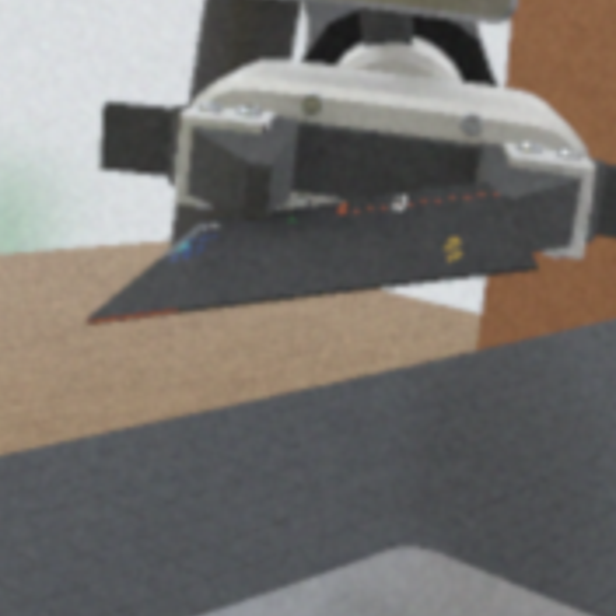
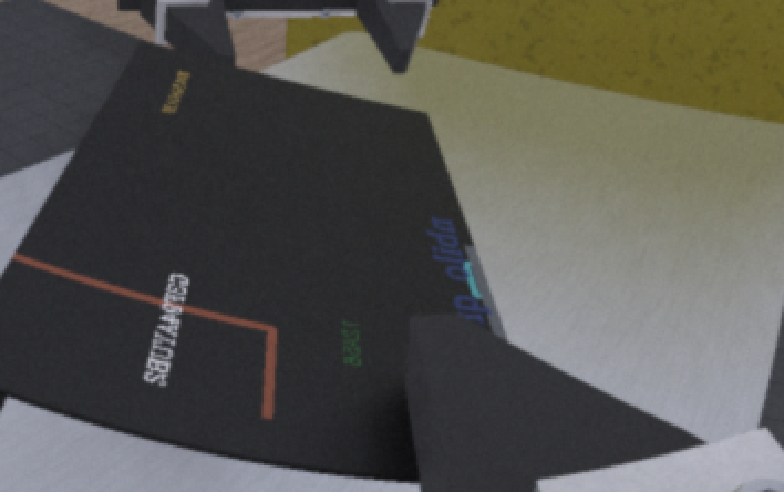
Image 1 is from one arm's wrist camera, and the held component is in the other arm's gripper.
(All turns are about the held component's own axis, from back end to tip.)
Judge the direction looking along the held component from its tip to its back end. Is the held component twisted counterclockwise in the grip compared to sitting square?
Yes
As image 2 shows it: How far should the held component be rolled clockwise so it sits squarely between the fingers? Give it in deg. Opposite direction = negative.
-15
